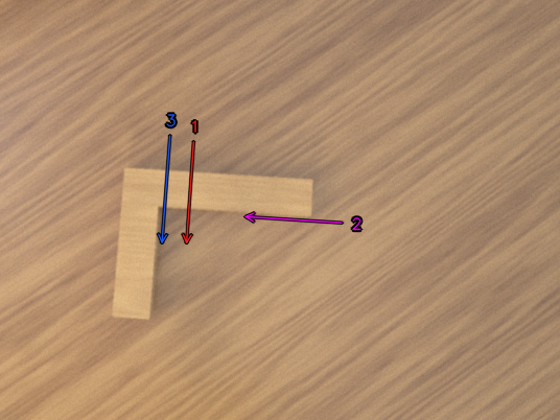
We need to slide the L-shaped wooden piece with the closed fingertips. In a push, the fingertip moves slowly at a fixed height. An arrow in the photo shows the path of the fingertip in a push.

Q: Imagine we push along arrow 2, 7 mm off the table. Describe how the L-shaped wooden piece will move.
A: It slides along with almost no turn.
